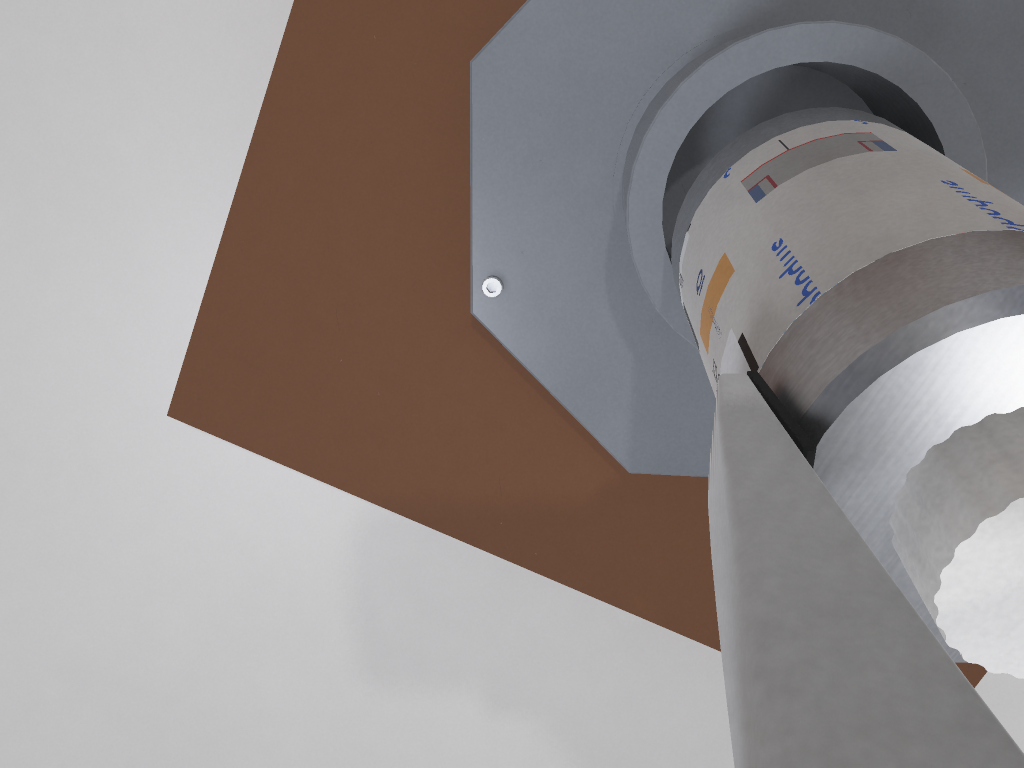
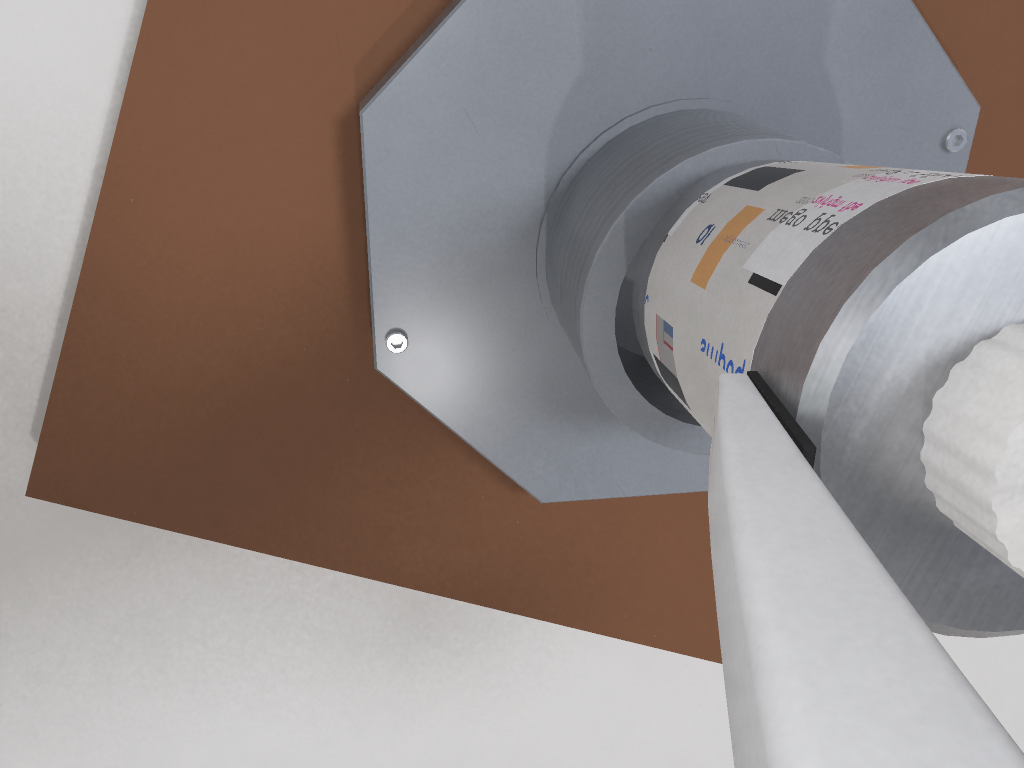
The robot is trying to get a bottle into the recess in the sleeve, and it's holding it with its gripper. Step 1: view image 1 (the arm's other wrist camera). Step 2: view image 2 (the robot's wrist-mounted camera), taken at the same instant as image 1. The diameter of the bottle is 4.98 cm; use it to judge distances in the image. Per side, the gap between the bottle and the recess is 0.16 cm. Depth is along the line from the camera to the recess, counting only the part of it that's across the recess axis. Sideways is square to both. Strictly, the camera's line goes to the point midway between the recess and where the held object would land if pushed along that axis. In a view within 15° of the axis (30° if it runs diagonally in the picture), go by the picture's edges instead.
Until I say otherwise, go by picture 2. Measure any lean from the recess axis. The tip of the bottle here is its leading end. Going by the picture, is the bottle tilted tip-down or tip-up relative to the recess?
tip-down

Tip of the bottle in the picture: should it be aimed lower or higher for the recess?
higher

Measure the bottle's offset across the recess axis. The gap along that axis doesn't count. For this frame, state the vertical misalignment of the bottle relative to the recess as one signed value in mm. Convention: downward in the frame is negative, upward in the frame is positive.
+4.2 mm

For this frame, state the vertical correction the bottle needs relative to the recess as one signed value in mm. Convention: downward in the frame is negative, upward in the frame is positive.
-4.2 mm

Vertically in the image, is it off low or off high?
High

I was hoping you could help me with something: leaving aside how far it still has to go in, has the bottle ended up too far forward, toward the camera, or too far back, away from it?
forward

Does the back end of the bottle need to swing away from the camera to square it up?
Yes

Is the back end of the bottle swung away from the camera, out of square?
No

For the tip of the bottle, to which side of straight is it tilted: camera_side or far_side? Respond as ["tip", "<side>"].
["tip", "far_side"]
